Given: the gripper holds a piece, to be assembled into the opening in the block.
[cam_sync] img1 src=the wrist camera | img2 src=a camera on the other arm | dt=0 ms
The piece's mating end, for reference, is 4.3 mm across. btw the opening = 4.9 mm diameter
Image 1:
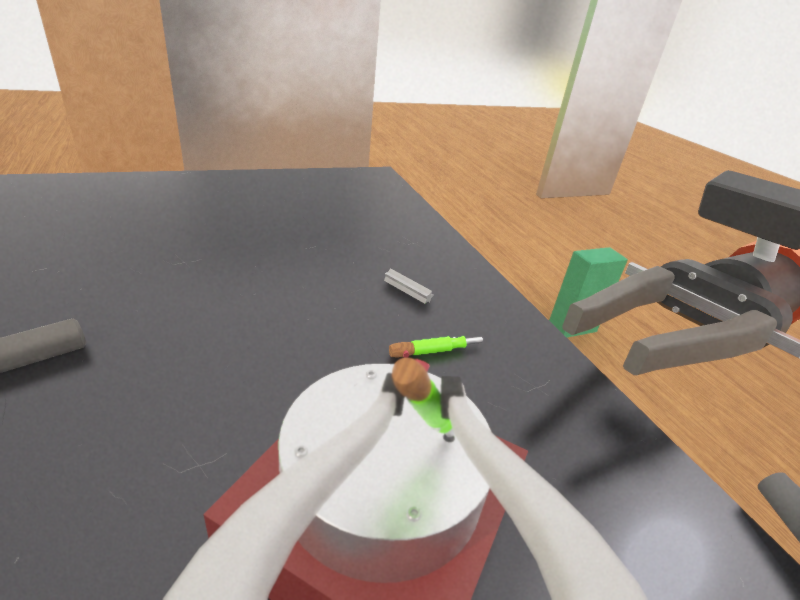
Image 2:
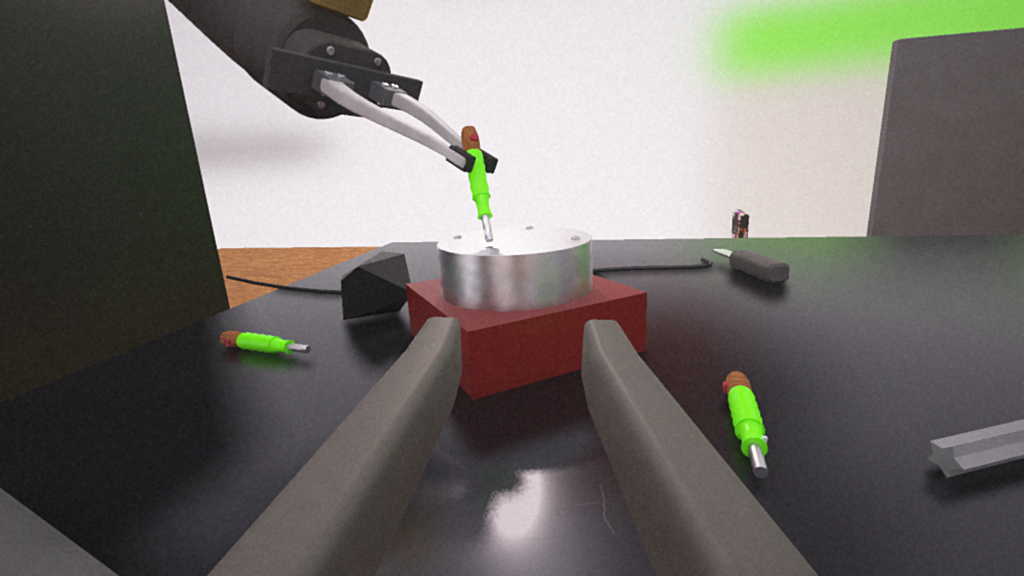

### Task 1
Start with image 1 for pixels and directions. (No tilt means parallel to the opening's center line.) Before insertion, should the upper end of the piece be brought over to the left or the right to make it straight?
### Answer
right
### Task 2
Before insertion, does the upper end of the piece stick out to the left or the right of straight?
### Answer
left
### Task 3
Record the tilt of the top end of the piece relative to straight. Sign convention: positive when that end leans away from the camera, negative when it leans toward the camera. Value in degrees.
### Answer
-32°
